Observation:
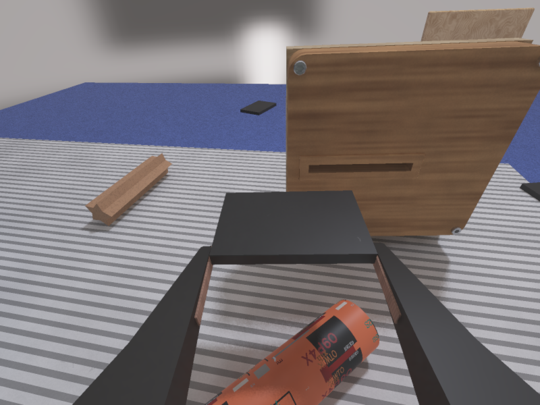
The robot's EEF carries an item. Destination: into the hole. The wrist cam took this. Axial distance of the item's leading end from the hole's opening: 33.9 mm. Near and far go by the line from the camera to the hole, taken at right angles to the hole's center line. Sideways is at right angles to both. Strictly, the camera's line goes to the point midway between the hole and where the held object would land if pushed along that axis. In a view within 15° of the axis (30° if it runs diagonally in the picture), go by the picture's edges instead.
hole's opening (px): [360, 168]
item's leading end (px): [288, 195]
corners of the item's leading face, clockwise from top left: [226, 192], [351, 190], [350, 198], [227, 201]
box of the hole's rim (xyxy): [308, 162, 413, 173]
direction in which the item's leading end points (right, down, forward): [0.02, -0.60, 0.80]
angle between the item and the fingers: 2 degrees
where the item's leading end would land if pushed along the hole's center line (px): [286, 162]
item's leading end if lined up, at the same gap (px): [377, 202]
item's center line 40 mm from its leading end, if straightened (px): [292, 258]
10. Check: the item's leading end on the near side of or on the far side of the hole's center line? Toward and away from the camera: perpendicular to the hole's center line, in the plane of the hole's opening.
near side
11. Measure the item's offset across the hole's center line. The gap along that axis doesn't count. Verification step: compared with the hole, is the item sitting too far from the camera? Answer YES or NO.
NO
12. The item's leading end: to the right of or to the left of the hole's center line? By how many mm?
left, 40.0 mm
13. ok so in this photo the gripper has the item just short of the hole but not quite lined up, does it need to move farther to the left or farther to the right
farther to the right
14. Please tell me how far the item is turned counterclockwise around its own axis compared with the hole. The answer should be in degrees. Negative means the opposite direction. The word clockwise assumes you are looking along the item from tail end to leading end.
0
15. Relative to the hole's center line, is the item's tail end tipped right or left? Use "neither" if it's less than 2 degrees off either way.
neither
